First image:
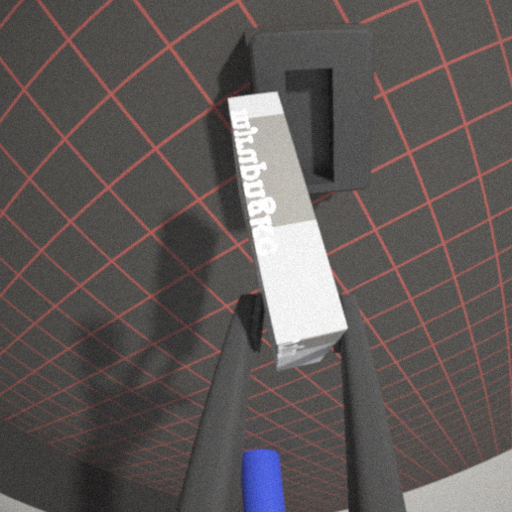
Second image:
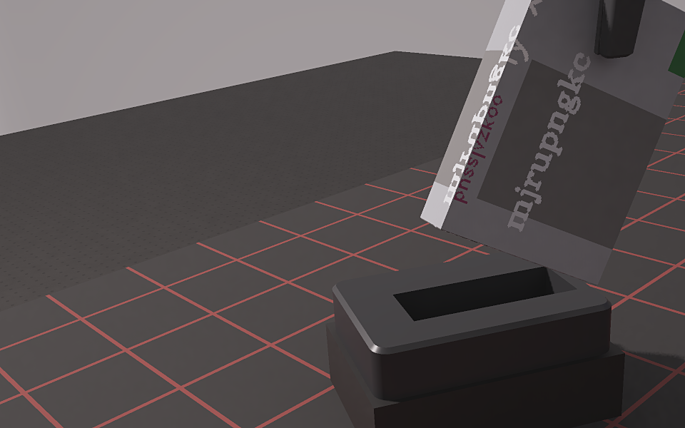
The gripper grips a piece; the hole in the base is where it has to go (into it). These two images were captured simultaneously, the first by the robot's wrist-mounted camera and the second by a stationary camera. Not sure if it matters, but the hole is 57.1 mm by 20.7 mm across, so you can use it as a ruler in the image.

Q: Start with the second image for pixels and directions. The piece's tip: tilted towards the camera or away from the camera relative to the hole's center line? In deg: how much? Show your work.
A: If it were straight, the piece would be seen about 67° from end-on
It's seen about 87° from end-on
Its tail end leans 87 - 67 = 20° away from the camera, so its tip points towards the camera
=> Towards, 20°

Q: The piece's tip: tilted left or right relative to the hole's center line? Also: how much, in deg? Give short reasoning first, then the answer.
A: Tip at (508, 252)
50 mm back along its center line: (574, 89)
If it were straight, that would be at (508, 81)
The difference has a component of 68.9 px right
At about 3.71 px/mm, that's 68.9 / 3.71 = 18.6 mm
Its tail end leans asin(18.6 / 50) = 22° that way, so its tip points left
=> Left, 22°

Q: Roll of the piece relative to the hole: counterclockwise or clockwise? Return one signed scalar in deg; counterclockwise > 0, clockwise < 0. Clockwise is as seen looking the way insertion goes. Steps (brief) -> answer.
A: Across its tip, its midline runs from (429, 223) to (582, 278)
Matched to the hole, that would run from (431, 224) to (580, 277)
So it's rolled about 2° clockwise
=> -2

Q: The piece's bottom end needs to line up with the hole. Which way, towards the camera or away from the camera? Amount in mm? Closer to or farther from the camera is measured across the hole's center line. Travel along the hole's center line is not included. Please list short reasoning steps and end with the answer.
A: The second image: tip at (508, 252), hole at (484, 291)
The first image: tip at (254, 146), hole at (311, 129)
Let g be the gap along the axis, d the offset away from the second image's camera, and s the offset to the right in the second image
s ≈ 7.5 mm
In the second image it looks 11.6 mm out along the axis: 0.9 g + 0.43 d - 0.01 s = 11.6
In the first image it looks -22.5 mm across the axis (right is positive): 0.7 d - 0.72 s = -22.5
Solving: g = 24.6 mm, d = -24.4 mm
=> Away, 24.4 mm
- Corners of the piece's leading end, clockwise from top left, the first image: (228, 97), (276, 91), (274, 182), (238, 188)
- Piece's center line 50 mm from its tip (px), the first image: (281, 262)
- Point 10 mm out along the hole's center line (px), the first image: (314, 136)
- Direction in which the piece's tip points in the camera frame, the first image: [-0.24, -0.90, 0.37]
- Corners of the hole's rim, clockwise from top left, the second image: (392, 294), (546, 266), (577, 289), (414, 321)
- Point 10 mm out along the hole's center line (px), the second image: (483, 264)
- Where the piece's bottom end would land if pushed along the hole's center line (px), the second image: (508, 327)
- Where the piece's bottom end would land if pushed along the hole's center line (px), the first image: (254, 127)

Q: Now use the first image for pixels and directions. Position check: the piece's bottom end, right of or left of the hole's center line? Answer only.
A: Left
